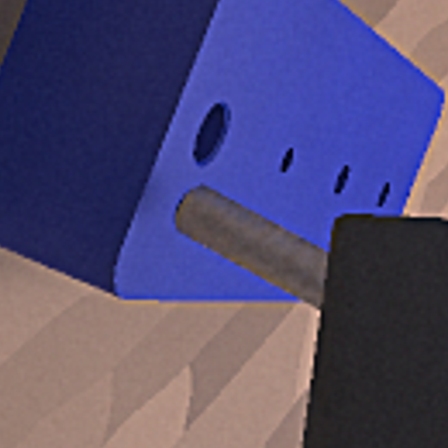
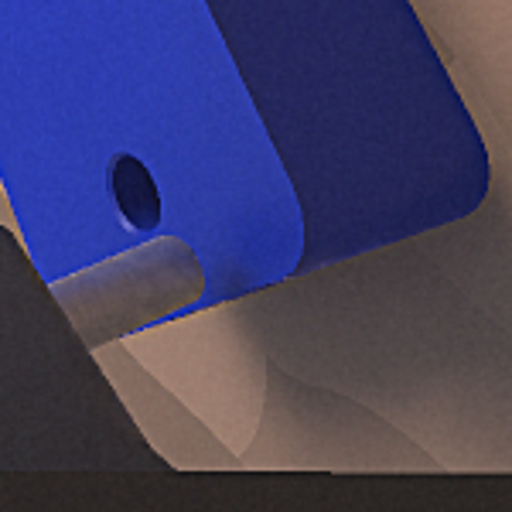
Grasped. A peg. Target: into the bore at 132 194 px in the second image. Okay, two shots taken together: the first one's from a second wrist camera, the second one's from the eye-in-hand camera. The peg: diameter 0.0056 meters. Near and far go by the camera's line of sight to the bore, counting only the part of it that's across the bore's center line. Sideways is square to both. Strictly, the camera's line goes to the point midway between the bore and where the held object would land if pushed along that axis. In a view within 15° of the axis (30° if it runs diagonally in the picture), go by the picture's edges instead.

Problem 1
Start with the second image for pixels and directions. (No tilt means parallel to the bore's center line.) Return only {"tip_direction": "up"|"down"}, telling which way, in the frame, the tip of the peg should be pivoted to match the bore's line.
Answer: {"tip_direction": "down"}
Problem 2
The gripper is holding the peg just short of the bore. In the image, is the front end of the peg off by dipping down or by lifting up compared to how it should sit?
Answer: up
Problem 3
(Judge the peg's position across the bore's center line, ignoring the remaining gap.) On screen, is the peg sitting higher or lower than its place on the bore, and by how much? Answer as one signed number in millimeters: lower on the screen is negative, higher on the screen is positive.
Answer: -7 mm
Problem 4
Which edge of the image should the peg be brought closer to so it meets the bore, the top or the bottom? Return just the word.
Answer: top
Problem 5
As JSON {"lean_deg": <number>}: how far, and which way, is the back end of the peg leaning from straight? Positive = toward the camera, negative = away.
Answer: {"lean_deg": 6}
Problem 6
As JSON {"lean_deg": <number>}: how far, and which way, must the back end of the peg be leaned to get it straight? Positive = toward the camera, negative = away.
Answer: {"lean_deg": -6}
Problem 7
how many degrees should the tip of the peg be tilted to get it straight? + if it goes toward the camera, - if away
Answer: +6°
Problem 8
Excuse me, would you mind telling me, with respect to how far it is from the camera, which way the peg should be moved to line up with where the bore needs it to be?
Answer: Farther from the camera
